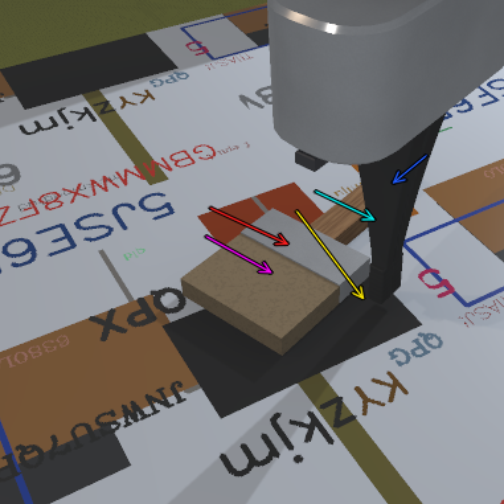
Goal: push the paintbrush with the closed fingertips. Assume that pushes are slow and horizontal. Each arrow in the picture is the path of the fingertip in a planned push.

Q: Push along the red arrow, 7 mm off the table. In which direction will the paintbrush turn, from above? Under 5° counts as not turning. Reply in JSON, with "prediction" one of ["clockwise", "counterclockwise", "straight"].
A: {"prediction": "straight"}
